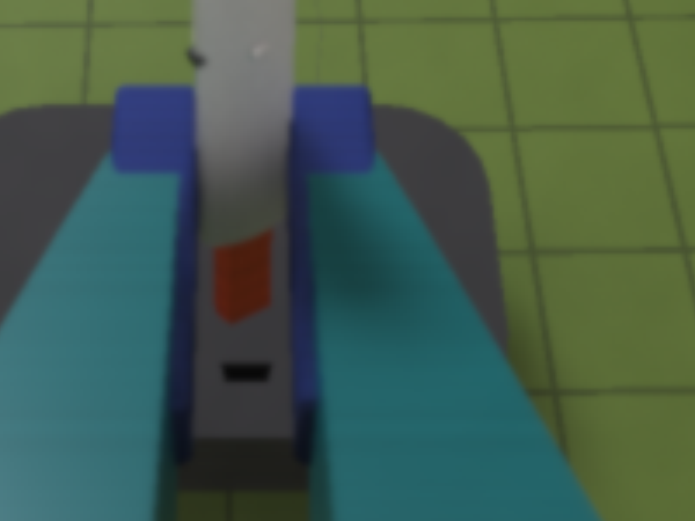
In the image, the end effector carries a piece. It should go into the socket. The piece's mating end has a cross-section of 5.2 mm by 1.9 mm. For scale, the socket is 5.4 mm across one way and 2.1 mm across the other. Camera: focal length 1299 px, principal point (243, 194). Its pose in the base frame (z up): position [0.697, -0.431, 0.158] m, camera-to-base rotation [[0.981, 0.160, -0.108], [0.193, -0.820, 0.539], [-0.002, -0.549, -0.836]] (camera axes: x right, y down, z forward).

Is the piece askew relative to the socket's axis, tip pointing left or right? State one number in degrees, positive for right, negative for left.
-0.1

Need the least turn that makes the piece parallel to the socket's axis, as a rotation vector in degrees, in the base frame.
[7, 1, 0]

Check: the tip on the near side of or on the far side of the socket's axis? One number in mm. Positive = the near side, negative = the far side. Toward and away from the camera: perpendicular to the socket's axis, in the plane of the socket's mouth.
+1.7

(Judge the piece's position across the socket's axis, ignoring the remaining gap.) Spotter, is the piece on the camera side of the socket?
Yes

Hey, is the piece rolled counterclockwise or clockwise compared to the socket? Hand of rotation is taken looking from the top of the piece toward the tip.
Counterclockwise

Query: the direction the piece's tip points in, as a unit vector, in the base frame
[0.02, -0.12, -0.99]

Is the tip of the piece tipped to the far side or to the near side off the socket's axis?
Near side

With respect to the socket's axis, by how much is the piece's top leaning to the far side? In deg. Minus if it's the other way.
+6.9

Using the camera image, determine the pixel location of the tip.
(244, 309)

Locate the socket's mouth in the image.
(246, 372)

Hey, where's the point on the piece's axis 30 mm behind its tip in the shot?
(245, 72)

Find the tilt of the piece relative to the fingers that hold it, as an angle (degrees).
90.0 degrees

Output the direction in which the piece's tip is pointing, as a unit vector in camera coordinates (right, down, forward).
[0.00, 0.65, 0.76]

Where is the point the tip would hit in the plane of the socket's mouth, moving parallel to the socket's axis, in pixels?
(244, 387)

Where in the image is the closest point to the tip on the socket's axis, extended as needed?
(246, 292)
